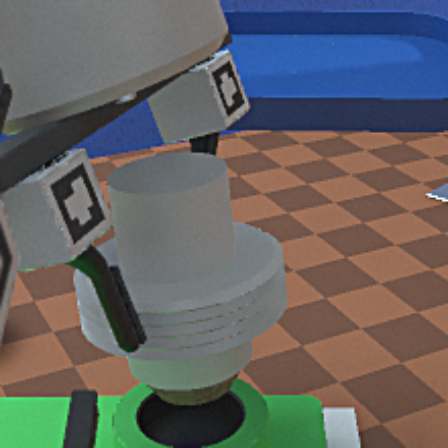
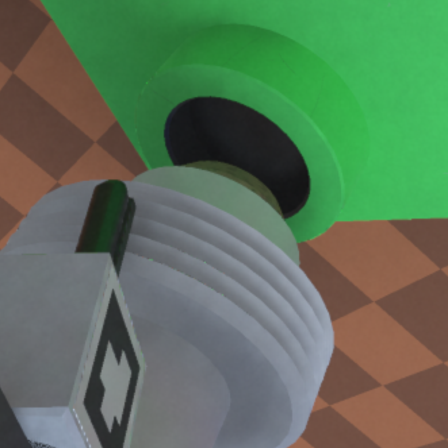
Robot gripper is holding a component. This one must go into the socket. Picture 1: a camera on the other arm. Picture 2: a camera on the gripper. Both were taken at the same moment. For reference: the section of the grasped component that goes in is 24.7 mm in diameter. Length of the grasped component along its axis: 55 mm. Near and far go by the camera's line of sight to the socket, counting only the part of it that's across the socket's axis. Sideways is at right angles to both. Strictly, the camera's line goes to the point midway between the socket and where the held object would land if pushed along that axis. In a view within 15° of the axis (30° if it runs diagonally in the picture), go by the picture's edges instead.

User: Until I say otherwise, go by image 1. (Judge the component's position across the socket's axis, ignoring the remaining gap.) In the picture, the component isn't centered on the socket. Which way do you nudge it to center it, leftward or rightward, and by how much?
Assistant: Leftward, 1.1 mm
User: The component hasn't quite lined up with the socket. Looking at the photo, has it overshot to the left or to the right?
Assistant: It has overshot to the right.
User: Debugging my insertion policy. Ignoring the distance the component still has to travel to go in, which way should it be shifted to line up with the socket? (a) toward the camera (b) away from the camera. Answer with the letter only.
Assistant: a
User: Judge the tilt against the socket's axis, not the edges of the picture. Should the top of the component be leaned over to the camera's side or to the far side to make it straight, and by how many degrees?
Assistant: To the camera's side, 3 degrees.
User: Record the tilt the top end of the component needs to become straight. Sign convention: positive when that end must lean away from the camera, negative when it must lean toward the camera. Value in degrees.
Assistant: -3°
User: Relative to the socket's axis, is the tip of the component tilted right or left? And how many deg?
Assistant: Right, 5°
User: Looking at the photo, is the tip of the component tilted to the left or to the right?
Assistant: To the right.
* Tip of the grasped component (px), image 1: (194, 383)
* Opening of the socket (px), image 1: (190, 413)
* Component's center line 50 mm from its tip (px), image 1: (169, 192)
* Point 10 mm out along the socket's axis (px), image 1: (189, 378)
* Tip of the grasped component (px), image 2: (226, 203)
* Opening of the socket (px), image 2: (236, 162)
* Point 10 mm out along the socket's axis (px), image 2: (207, 202)
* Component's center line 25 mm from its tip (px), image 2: (164, 322)
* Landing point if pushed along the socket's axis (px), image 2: (242, 181)
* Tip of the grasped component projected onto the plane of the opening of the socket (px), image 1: (195, 403)
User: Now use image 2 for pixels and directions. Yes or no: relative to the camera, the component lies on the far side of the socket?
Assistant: Yes
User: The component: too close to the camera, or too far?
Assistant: Too far
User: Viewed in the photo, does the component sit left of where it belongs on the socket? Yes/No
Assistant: No
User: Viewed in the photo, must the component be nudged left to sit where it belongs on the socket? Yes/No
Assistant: Yes
